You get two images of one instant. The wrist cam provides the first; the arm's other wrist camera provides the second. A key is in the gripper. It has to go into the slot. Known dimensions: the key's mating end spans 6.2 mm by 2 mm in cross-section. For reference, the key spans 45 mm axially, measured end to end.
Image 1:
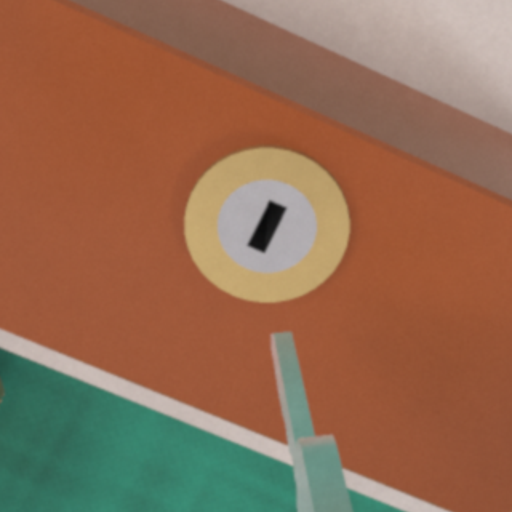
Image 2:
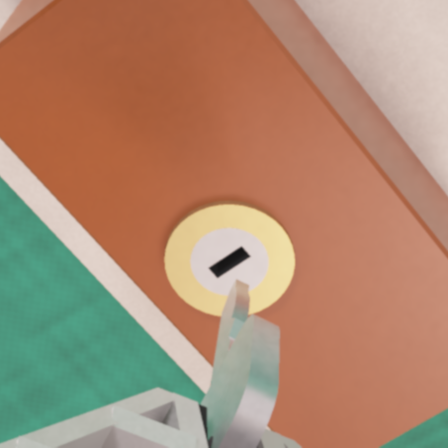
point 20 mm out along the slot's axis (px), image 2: (228, 341)
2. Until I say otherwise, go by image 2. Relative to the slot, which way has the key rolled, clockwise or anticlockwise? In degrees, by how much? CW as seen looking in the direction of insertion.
anticlockwise, 27 degrees
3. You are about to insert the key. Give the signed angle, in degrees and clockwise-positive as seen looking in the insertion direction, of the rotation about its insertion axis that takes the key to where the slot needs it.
+27°
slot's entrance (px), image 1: (267, 226)
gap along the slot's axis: 17 mm
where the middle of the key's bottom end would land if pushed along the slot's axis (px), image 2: (239, 224)
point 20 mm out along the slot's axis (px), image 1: (262, 295)
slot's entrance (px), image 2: (229, 262)
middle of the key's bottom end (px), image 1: (279, 340)
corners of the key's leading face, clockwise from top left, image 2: (236, 278), (249, 285), (243, 296), (230, 290)
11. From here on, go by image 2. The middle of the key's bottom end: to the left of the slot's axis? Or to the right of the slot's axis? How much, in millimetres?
right, 1 mm
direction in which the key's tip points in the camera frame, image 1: [-0.15, -0.41, 0.90]
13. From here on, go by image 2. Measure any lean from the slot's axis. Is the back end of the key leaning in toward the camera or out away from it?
toward
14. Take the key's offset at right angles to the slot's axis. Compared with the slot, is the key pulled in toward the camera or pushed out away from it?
Pulled in
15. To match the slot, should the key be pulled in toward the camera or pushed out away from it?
Pushed out
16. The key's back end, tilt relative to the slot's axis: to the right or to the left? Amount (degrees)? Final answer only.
left, 3 degrees
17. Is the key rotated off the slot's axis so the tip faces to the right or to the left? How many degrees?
right, 3 degrees
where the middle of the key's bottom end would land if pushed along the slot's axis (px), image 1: (281, 277)
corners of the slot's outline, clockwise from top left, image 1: (269, 199), (287, 207), (264, 253), (246, 245)
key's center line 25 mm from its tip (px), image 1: (312, 497)
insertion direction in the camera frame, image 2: [0.04, -0.36, 0.93]
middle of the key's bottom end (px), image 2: (239, 287)
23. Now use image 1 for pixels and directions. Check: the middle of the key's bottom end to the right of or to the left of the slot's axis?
right
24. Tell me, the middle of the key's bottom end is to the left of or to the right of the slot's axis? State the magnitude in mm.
right, 2 mm
